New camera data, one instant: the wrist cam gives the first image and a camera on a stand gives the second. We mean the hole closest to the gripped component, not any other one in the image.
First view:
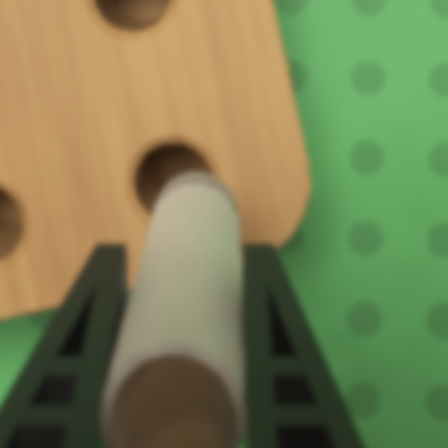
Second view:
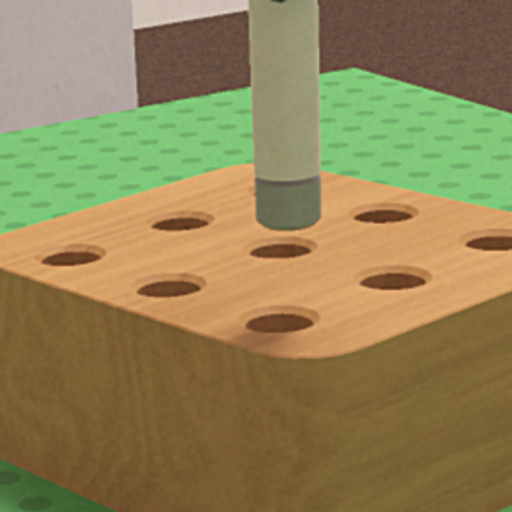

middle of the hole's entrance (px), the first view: [173, 183]
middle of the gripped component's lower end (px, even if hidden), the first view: [196, 213]
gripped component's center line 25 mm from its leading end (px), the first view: [190, 267]
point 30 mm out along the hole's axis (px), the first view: [161, 237]
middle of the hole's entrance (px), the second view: [278, 318]
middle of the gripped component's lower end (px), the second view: [288, 223]
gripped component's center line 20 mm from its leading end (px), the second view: [285, 104]
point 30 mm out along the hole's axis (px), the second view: [273, 147]
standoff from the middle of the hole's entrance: 17.9 mm
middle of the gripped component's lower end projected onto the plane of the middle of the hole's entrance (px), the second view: [291, 325]
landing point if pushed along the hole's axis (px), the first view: [200, 183]
